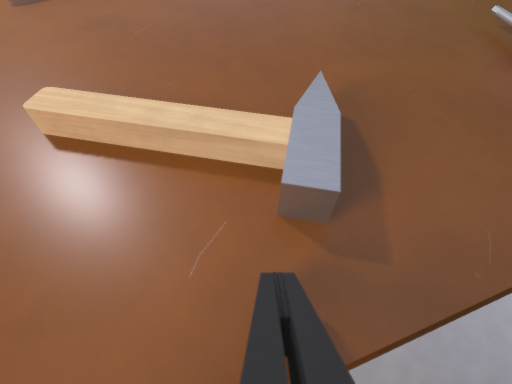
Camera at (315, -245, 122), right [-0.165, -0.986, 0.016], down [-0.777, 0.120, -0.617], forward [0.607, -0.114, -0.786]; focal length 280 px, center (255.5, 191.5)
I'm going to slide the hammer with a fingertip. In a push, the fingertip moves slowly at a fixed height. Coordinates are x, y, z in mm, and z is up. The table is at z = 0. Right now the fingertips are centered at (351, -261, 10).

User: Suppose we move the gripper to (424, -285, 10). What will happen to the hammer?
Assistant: It slides along with almost no turn.
